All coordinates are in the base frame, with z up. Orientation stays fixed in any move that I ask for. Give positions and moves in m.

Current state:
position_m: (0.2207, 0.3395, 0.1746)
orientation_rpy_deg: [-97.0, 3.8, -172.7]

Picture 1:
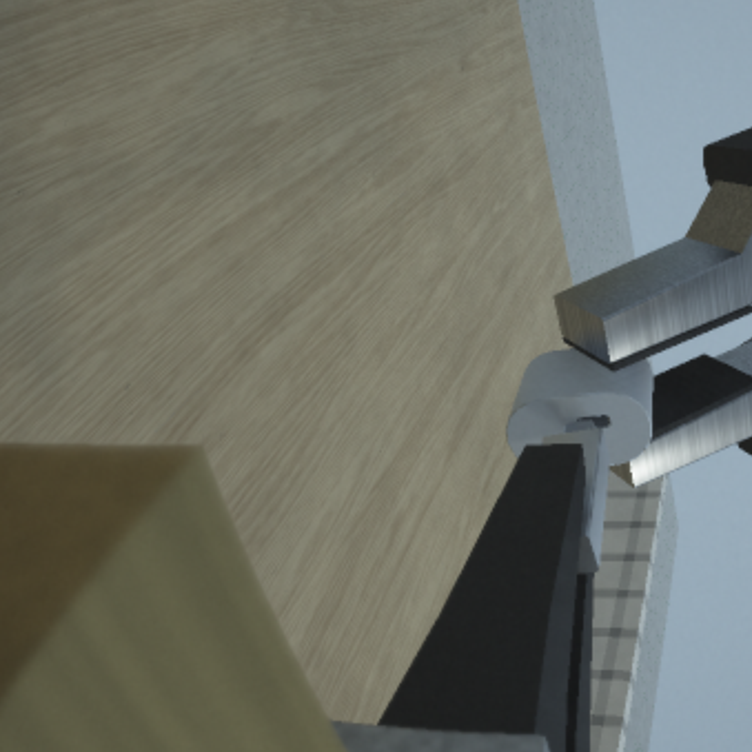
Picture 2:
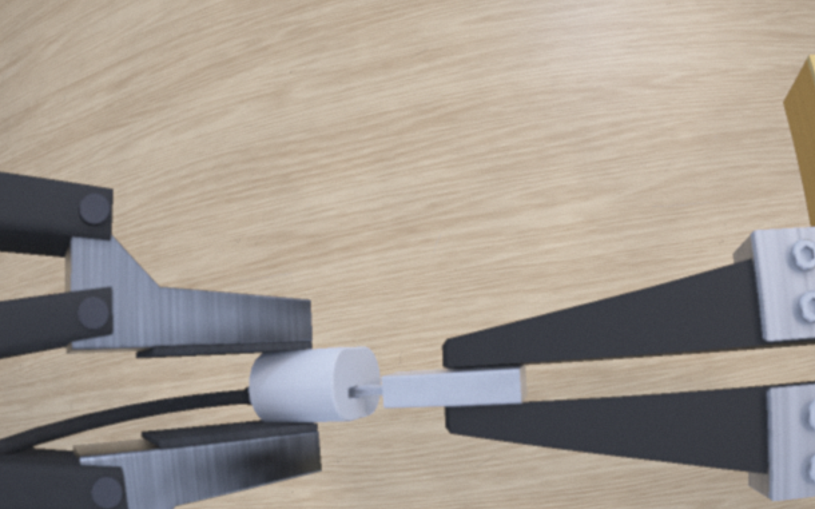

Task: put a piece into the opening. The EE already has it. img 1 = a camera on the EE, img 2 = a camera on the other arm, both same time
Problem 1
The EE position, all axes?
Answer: (0.2207, 0.3395, 0.1746)
